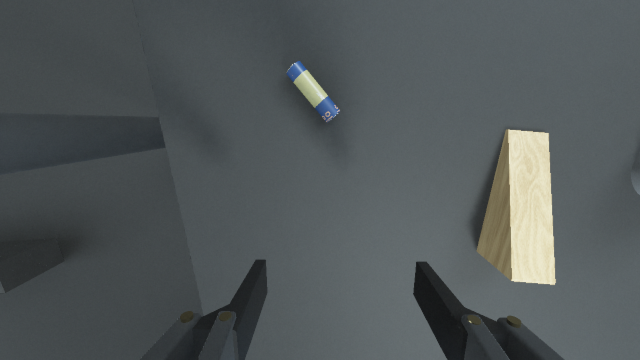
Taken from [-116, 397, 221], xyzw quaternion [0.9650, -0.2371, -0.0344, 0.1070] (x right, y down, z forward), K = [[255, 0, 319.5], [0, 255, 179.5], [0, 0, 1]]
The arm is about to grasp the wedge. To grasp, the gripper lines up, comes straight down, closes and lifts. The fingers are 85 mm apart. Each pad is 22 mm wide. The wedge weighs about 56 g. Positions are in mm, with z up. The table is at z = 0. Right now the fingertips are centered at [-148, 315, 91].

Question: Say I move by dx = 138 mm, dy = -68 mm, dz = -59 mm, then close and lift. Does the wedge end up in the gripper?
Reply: Yes

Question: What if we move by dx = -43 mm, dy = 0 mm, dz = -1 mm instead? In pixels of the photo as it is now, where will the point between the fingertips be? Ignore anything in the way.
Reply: [275, 305]

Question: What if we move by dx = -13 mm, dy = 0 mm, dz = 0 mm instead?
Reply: [320, 286]
